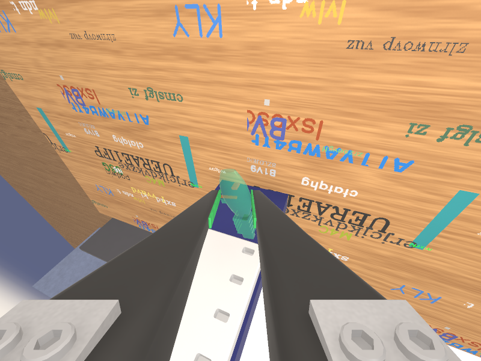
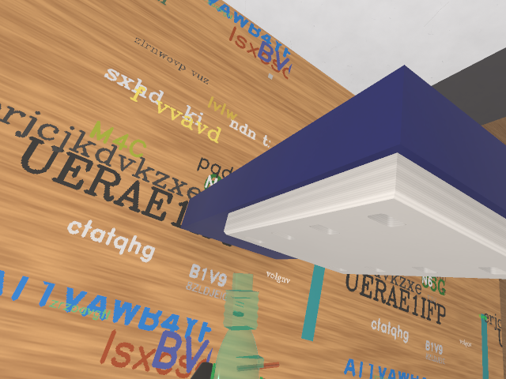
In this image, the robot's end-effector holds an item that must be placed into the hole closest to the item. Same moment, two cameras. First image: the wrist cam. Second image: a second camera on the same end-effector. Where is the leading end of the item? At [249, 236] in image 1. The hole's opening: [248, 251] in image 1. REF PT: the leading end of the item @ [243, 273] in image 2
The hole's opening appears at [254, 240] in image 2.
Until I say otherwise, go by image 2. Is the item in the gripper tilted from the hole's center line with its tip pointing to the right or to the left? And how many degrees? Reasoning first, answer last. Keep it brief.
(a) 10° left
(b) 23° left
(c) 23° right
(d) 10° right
Tip at [243, 273]
30 mm back along its center line: [238, 347]
If it were straight, that would be at [226, 346]
The difference has a component of 12.2 px to the right
At about 2.4 px/mm, that's 12.2 / 2.4 = 5.1 mm
Its back end leans asin(5.1 / 30) = 10° that way, so its tip points to the left
Final answer: a

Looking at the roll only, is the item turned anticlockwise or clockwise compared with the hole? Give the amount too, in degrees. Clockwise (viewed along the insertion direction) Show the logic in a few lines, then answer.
Across its tip, its midline runs from [234, 273] to [251, 273]
Matched to the hole, that would run from [235, 273] to [251, 273]
So it's rolled about 1° anticlockwise
Final answer: Anticlockwise, 1°

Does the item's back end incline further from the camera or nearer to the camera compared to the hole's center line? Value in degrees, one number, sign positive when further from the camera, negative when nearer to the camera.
6

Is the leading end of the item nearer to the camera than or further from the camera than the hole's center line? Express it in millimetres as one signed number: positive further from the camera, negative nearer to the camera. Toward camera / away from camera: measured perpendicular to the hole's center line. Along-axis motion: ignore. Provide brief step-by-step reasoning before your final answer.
Image 2: tip at [243, 273], hole at [254, 240]
Image 1: tip at [249, 236], hole at [248, 251]
Let g be the gap along the axis, d the offset away from image 2's camera, and s the offset to the right in image 2
s ≈ -1.7 mm
In image 2 it looks 15.5 mm out along the axis: 0.98 g + 0.2 d = 15.5
In image 1 it looks 10.5 mm out along the axis: 0.52 g + 0.85 d - 0.04 s = 10.5
Solving: g = 15.2 mm, d = 3.0 mm
Final answer: 3.0

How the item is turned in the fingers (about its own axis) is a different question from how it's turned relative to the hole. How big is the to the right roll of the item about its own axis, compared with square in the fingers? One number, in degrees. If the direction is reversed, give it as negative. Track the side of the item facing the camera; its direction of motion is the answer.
21

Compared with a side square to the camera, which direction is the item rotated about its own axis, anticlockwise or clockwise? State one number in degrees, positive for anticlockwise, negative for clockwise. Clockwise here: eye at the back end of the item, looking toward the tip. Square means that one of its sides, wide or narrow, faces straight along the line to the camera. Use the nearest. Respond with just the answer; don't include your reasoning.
-26
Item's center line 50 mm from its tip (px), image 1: [232, 183]
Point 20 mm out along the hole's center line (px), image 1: [247, 236]
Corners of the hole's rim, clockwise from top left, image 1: [243, 246], [255, 250], [252, 256], [241, 252]
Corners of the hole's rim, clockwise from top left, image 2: [243, 237], [248, 236], [266, 242], [260, 243]
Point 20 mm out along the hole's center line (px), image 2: [244, 284]
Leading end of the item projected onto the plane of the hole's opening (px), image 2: [250, 240]
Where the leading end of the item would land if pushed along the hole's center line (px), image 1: [249, 247]
